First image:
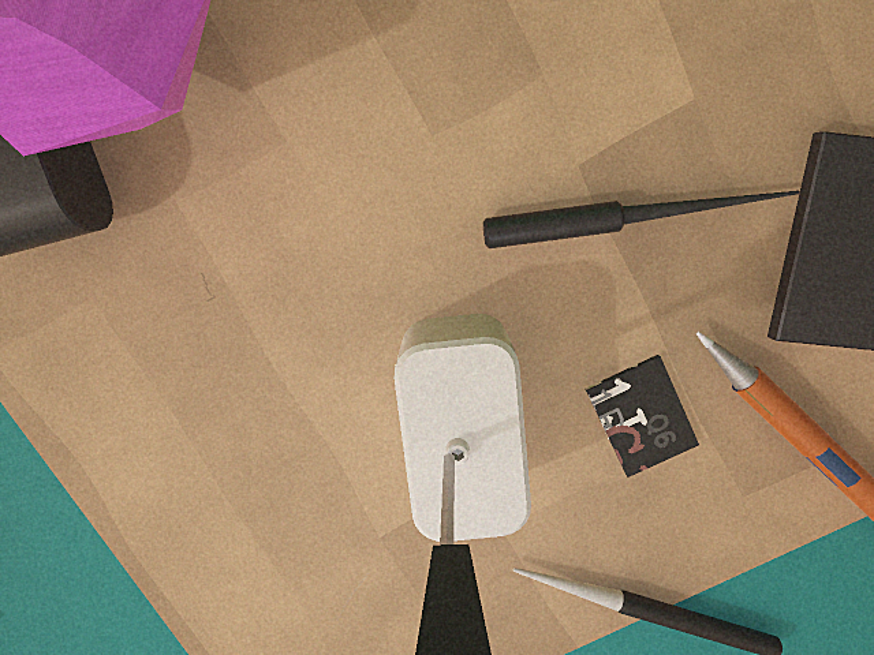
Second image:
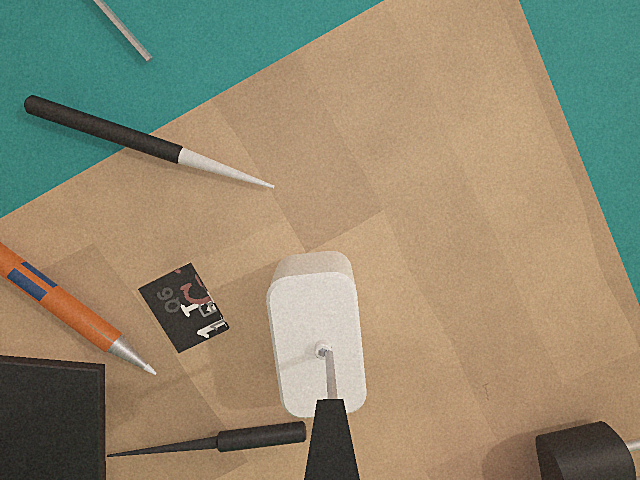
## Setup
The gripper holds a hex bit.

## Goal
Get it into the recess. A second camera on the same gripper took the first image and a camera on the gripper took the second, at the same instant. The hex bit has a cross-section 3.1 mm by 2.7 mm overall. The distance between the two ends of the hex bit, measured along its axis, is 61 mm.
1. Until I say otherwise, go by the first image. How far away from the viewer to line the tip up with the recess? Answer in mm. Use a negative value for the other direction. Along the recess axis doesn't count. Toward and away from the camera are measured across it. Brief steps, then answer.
The first image: tip at [449, 458], recess at [457, 455]
The second image: tip at [329, 353], recess at [322, 352]
Let g be the gap along the axis, d the offset away from the first image's camera, and s the offset to the right in the first image
s ≈ -2.1 mm
In the first image it looks 0.6 mm out along the axis: 0.42 g + 0.91 d + 0.01 s = 0.6
In the second image it looks 0.4 mm out along the axis: 0.46 g - 0.89 d + 0.04 s = 0.4
Solving: g = 1.3 mm, d = 0.1 mm
=> -0.1
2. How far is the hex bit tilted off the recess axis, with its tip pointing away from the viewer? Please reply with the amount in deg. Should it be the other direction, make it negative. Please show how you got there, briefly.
If it were straight, the hex bit would be seen about 25° from end-on
It's seen about 29° from end-on
Its tail end leans 29 - 25 = 4° away from the viewer, so its tip points toward the viewer
=> -4
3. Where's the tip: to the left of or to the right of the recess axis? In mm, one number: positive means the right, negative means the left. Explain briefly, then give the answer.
Tip at [449, 458], recess at [457, 455]
Gap along the axis ≈ 1.3 mm
Pushed straight in, it lands at [449, 455]
Its miss has a component of 8.6 px to the left
Scale that way ≈ 4.02 px/mm
Offset = 8.6 / 4.02 = 2.1 mm
=> -2.1
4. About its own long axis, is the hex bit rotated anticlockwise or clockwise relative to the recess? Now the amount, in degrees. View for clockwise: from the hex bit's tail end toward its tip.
Unclear from this view: probably between 11 deg clockwise and 17 deg anticlockwise. A closer look or another angle would help.
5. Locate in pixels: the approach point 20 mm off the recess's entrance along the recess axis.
[460, 495]
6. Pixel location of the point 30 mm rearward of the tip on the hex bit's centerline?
[447, 532]
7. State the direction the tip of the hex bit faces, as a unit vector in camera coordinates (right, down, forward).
[0.01, -0.28, 0.96]
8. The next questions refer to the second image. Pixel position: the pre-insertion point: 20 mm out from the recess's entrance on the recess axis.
[322, 384]
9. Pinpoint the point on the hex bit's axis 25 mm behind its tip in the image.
[331, 390]
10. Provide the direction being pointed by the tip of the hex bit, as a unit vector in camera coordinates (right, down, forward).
[-0.04, -0.16, 0.99]
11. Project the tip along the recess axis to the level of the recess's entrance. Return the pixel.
[329, 351]
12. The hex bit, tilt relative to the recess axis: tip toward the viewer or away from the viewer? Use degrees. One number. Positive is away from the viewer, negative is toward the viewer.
4
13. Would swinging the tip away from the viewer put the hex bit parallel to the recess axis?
No
